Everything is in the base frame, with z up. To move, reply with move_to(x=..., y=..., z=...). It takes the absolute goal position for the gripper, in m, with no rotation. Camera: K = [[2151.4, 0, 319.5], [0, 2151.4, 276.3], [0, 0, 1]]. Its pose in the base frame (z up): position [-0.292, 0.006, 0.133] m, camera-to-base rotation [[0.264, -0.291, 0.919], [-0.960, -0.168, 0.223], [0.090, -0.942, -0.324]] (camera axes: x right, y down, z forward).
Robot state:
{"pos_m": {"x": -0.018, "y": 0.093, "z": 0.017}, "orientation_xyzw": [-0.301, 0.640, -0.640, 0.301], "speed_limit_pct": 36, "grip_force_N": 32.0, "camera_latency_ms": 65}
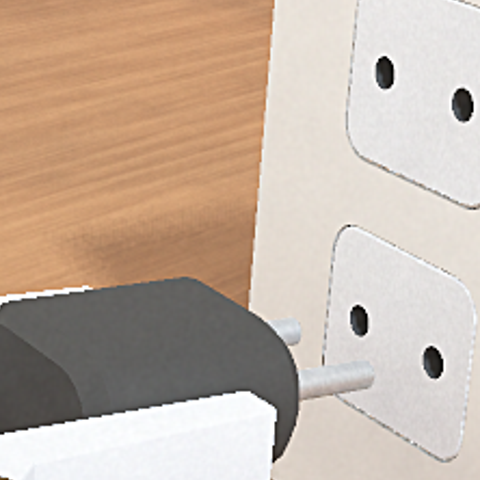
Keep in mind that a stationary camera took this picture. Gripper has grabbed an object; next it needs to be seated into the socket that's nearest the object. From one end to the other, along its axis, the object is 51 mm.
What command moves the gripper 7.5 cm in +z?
move_to(x=-0.018, y=0.093, z=0.092)
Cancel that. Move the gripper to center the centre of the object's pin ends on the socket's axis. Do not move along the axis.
move_to(x=-0.018, y=0.093, z=0.017)
